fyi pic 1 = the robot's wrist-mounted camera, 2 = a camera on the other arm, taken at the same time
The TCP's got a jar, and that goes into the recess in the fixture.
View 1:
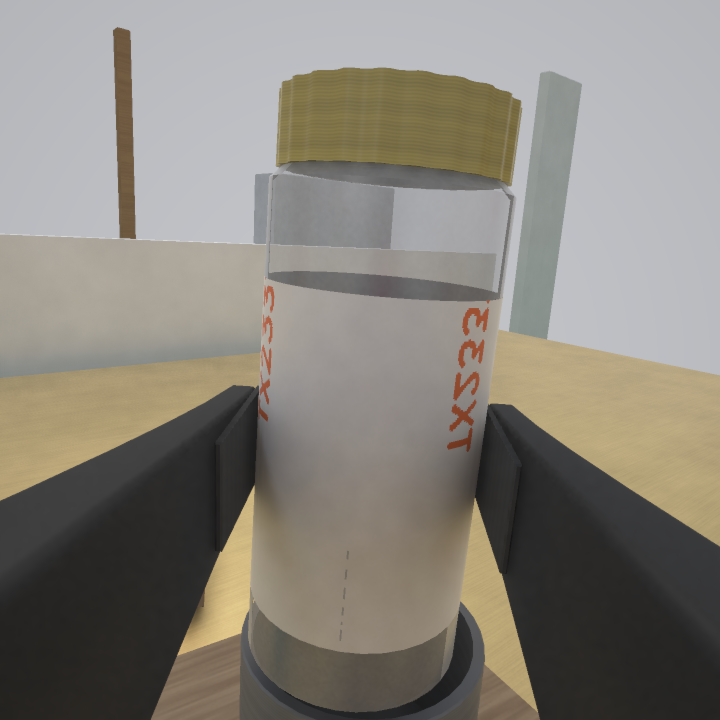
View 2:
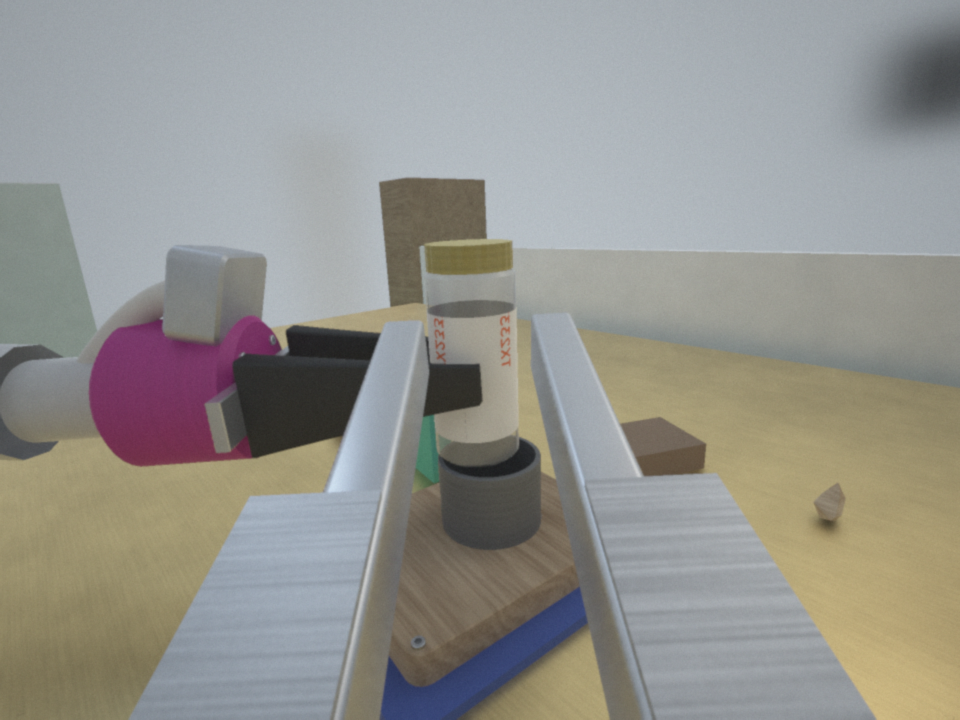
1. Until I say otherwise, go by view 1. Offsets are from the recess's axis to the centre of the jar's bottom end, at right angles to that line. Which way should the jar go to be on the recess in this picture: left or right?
right

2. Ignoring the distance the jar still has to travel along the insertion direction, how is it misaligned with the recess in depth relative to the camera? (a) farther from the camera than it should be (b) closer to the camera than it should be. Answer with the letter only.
b

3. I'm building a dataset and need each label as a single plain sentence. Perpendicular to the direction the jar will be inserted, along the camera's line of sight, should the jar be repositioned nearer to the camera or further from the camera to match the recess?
It should be repositioned further from the camera.

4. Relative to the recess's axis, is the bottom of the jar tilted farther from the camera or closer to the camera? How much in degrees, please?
0 deg

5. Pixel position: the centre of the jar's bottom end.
[350, 636]

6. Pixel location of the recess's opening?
[363, 627]

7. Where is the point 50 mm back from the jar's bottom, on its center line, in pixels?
[371, 406]

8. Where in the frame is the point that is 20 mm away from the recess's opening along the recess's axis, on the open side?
[369, 545]

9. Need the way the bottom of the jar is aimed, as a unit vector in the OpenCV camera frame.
[-0.08, 0.97, 0.22]

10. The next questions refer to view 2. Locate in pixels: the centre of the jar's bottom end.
[478, 448]

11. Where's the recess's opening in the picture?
[489, 454]

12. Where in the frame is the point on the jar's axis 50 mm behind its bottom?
[473, 355]

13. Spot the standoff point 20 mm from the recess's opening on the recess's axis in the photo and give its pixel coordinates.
[487, 417]

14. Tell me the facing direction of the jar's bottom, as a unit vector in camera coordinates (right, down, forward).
[0.04, 0.95, 0.30]

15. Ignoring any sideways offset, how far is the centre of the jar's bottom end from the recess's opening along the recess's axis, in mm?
2.1 mm

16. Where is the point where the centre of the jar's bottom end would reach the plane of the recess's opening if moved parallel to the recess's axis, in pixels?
[478, 452]

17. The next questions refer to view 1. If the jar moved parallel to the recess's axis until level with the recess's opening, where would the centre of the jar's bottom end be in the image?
[349, 644]

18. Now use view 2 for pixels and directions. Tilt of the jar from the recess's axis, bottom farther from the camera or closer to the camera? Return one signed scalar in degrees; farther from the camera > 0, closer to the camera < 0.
+1
